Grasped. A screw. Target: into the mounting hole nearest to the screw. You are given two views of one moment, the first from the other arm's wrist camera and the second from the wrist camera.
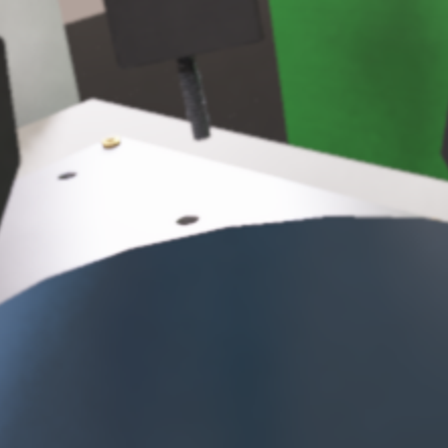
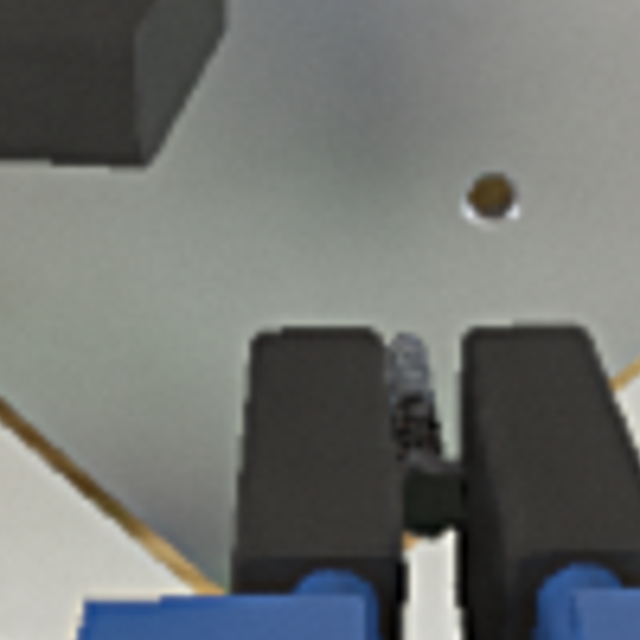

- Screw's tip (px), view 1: (202, 137)
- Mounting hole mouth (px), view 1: (187, 220)
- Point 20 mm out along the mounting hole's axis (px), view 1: (171, 135)
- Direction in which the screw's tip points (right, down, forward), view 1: [0.20, 0.93, 0.30]
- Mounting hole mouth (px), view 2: (491, 200)
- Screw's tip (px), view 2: (405, 351)
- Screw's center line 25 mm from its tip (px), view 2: (424, 481)
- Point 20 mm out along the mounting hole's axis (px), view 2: (519, 275)
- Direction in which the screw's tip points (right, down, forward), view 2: [-0.01, -0.46, 0.89]
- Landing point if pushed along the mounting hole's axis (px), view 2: (389, 258)
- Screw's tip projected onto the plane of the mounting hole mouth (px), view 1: (219, 238)
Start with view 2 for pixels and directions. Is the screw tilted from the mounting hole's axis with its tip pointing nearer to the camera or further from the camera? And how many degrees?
Further, 2 deg
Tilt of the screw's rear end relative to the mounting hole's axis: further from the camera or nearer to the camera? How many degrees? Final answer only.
Nearer, 2 deg
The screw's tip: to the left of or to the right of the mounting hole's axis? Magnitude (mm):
Left, 12.0 mm
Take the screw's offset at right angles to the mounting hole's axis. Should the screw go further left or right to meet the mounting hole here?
right
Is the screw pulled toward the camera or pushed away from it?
pushed
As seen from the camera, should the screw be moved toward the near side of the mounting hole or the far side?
near
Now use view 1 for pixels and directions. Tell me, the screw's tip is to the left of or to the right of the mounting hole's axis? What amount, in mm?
Right, 5.9 mm
